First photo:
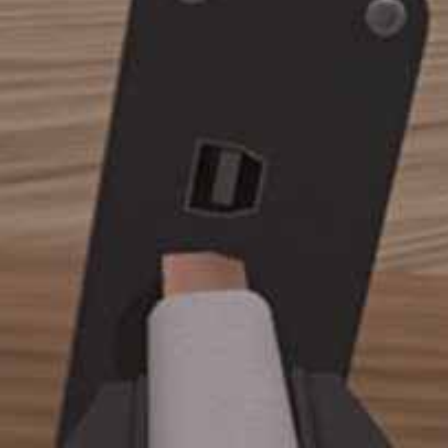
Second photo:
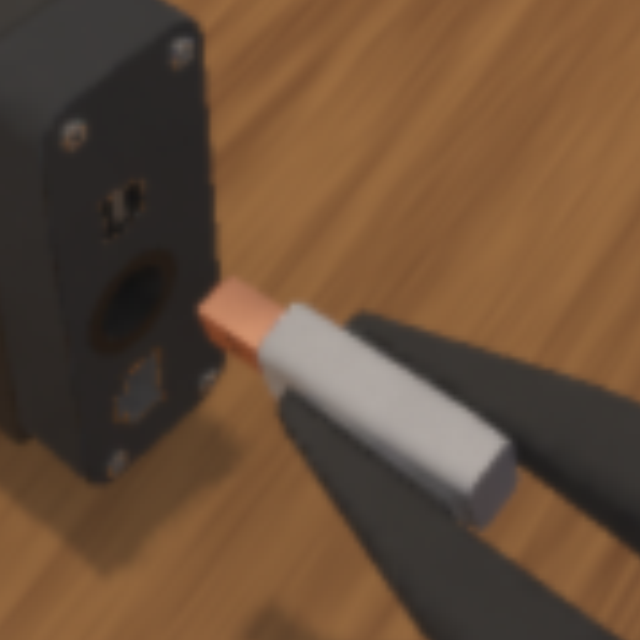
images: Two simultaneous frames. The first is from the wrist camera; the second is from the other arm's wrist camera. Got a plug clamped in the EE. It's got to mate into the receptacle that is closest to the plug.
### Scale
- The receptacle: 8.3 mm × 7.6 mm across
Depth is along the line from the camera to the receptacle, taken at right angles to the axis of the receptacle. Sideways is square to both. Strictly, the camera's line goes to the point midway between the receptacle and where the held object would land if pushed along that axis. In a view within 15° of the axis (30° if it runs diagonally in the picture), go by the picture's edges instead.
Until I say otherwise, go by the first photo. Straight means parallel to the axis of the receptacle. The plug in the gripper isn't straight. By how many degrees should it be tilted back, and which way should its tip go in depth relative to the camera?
2°, tip toward the camera
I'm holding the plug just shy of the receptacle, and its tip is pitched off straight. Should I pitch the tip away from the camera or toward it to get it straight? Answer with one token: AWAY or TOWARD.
TOWARD
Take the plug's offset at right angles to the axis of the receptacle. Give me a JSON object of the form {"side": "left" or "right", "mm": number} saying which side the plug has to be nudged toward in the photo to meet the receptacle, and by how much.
{"side": "right", "mm": 2.8}
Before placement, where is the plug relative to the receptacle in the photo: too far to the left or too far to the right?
It's too far to the left.
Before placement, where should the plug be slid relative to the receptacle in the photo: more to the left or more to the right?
It should be slid more to the right.
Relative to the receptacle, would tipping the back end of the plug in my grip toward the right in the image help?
No
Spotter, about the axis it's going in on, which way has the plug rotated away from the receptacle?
Counterclockwise
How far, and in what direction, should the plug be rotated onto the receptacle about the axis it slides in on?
12 degrees clockwise
